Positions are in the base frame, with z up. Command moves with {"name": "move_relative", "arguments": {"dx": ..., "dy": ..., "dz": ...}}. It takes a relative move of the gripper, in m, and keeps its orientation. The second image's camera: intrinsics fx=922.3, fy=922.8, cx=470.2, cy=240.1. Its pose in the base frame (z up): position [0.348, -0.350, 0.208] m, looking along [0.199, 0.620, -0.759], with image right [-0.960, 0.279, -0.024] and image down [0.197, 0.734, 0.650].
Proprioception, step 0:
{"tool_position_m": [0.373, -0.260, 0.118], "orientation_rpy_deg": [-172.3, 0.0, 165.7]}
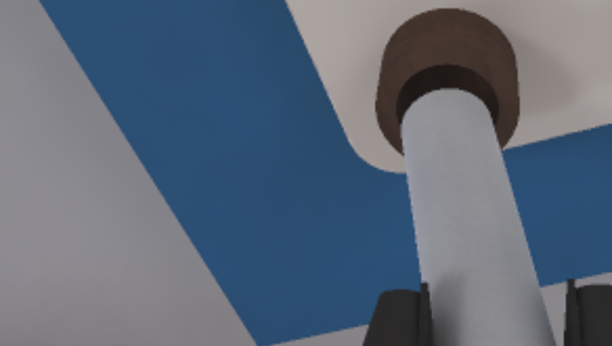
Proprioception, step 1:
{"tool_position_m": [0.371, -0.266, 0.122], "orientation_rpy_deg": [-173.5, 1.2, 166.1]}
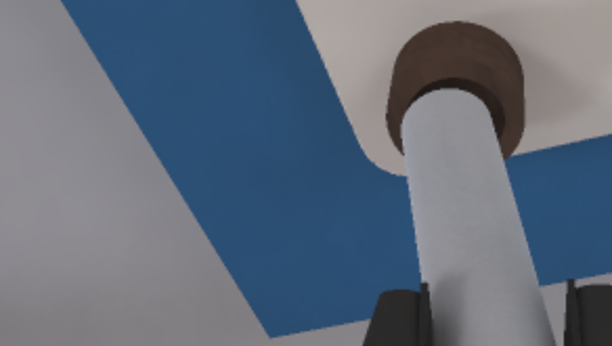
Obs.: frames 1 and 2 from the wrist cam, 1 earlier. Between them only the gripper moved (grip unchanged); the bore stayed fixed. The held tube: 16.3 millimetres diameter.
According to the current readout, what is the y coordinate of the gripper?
-0.266
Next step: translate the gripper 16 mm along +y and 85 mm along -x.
{"name": "move_relative", "arguments": {"dx": -0.085, "dy": 0.016, "dz": 0.000}}
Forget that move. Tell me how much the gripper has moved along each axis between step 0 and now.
[-0.002, -0.006, 0.004]
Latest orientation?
[-173.5, 1.2, 166.1]
